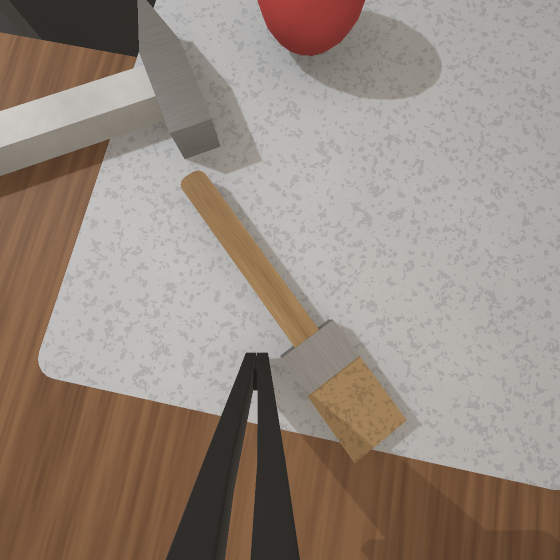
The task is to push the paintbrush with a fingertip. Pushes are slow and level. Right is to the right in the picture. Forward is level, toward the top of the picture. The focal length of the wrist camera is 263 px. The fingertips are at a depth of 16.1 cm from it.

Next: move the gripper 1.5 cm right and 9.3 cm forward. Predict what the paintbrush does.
It slides, and turns clockwise by about 25° (seen from above).
